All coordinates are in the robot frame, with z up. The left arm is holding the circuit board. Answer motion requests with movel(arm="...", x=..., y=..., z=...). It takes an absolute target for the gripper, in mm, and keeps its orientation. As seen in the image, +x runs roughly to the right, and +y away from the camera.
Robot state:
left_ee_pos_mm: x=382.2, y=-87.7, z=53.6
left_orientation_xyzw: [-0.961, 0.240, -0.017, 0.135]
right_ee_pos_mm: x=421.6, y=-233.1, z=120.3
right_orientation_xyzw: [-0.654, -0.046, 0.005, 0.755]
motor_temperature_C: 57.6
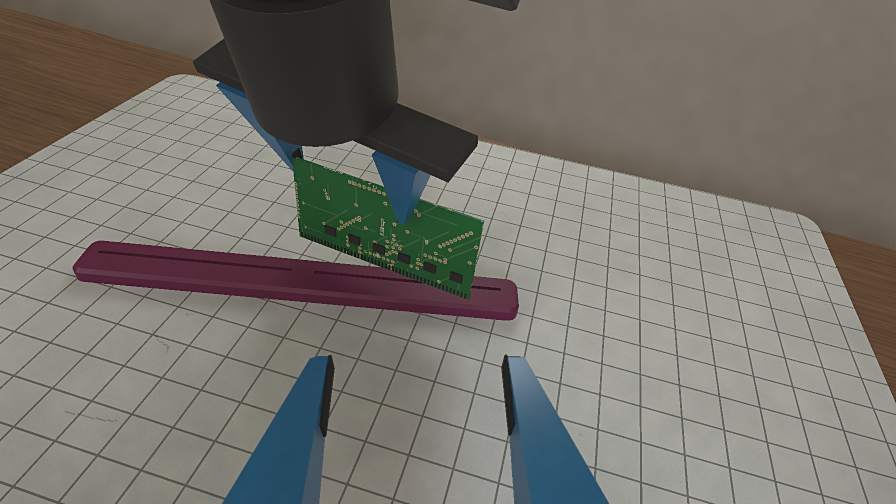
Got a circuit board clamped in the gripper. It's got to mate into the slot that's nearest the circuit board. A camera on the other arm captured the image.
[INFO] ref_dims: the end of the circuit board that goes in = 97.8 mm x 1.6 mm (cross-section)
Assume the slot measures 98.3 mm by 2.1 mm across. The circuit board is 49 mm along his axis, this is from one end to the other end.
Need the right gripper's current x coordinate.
421.6
